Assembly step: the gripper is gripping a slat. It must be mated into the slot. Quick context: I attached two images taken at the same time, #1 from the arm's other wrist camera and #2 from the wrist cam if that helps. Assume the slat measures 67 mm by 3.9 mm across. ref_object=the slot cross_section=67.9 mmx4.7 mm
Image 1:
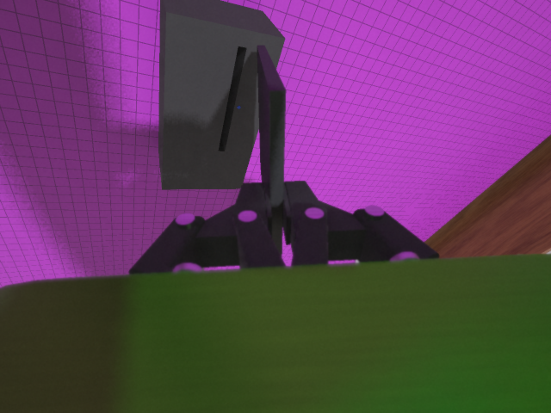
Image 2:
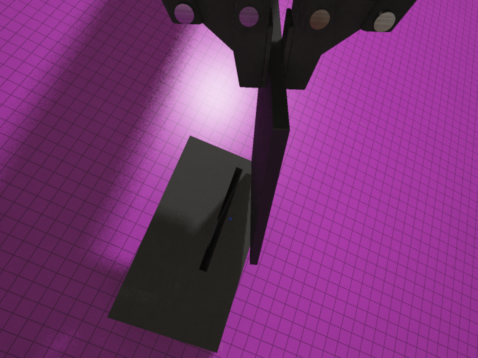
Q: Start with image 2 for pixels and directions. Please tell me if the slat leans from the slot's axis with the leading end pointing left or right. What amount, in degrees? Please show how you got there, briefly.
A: Leading end at (254, 206)
50 mm back along its center line: (261, 150)
If it were straight, that would be at (288, 181)
The difference has a component of 23.4 px left
At about 2.27 px/mm, that's 23.4 / 2.27 = 10.3 mm
Its back end leans asin(10.3 / 50) = 12° that way, so its leading end points right
So: Right, 12°
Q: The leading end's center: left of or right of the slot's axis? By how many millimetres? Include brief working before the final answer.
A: Leading end at (254, 206), slot at (222, 215)
Gap along the axis ≈ 17.4 mm
Pushed straight in, it lands at (246, 212)
Its miss has a component of 23.6 px right
Scale that way ≈ 1.57 px/mm
Offset = 23.6 / 1.57 = 15.0 mm
So: Right, 15.0 mm
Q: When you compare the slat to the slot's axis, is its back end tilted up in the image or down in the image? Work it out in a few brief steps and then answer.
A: Leading end at (254, 206)
50 mm back along its center line: (261, 150)
If it were straight, that would be at (288, 181)
The difference has a component of 32.1 px up in the image
At about 2.25 px/mm, that's 32.1 / 2.25 = 14.3 mm
Its back end leans asin(14.3 / 50) = 17° that way, so its leading end points down in the image
So: Up
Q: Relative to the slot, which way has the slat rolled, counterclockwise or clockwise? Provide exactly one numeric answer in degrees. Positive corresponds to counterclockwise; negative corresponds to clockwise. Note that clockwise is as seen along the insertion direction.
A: 14
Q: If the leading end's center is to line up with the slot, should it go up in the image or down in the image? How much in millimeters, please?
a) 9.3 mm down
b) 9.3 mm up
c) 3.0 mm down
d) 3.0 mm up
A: c
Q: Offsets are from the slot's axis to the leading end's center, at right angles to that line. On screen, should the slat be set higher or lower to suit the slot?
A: lower
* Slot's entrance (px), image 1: (230, 106)
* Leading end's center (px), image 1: (262, 112)
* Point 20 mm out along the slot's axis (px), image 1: (238, 125)
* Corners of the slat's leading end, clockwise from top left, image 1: (256, 45), (264, 45), (266, 165), (260, 165)
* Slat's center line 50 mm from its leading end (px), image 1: (267, 147)
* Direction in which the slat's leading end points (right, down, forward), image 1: [-0.06, -0.57, 0.82]
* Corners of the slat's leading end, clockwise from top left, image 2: (251, 160), (257, 160), (257, 265), (249, 264)
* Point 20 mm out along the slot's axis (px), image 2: (229, 209)
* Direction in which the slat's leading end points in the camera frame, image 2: [-0.02, 0.56, 0.83]
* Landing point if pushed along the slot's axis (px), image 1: (254, 97)
